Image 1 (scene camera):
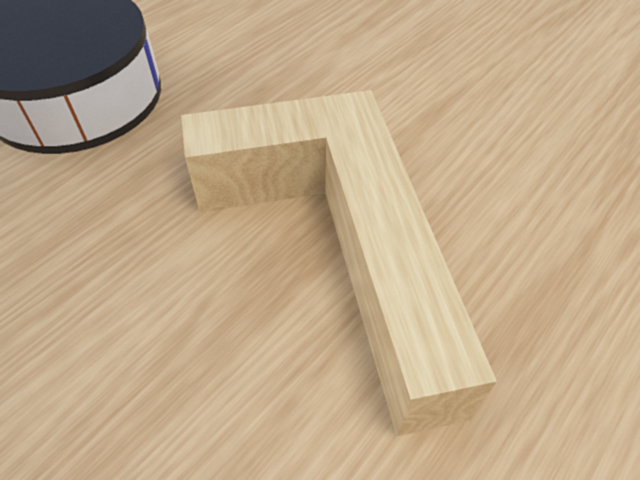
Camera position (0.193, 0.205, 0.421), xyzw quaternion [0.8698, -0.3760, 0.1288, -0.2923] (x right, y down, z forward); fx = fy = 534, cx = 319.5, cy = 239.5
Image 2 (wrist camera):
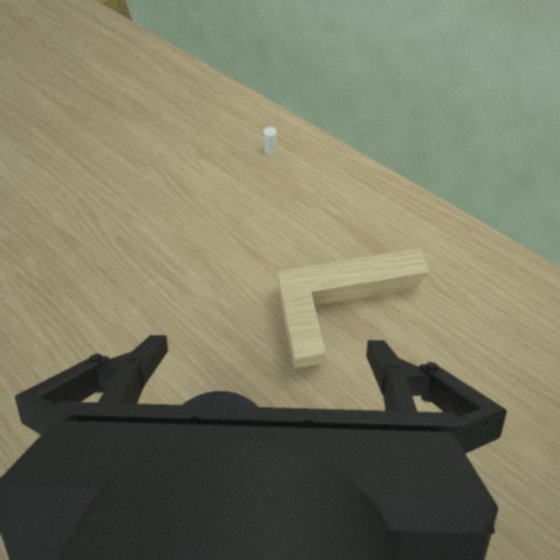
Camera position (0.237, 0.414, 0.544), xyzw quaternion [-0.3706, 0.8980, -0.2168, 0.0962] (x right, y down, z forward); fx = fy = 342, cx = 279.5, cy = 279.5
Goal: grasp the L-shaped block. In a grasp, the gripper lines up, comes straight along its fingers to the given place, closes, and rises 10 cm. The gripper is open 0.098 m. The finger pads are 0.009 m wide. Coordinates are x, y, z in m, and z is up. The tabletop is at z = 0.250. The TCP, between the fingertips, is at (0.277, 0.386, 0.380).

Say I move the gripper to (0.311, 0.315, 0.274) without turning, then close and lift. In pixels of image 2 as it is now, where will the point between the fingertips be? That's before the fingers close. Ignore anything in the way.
(304, 298)

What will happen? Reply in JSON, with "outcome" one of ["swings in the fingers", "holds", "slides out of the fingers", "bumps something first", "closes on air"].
{"outcome": "holds"}
